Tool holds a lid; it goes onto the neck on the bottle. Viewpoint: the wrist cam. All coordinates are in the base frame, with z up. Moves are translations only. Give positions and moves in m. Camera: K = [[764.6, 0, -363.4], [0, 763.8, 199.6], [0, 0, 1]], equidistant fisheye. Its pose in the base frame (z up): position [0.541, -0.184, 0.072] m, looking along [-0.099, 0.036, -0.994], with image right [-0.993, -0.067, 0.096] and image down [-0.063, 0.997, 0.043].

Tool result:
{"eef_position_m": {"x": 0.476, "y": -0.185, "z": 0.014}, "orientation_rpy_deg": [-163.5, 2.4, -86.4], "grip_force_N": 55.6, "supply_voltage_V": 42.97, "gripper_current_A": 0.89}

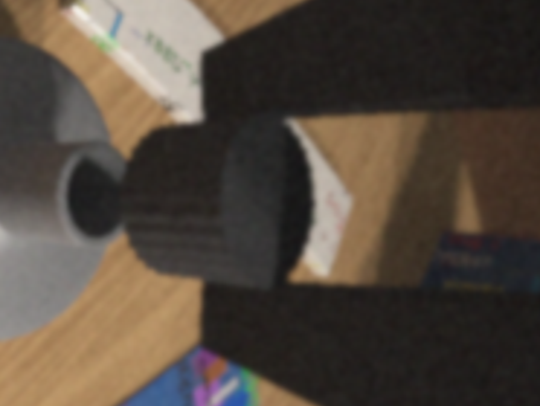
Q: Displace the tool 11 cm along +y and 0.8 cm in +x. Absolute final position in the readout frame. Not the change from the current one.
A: {"x": 0.484, "y": -0.075, "z": 0.014}
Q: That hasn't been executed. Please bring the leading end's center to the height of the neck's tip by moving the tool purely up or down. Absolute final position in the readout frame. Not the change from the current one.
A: {"x": 0.476, "y": -0.185, "z": 0.006}
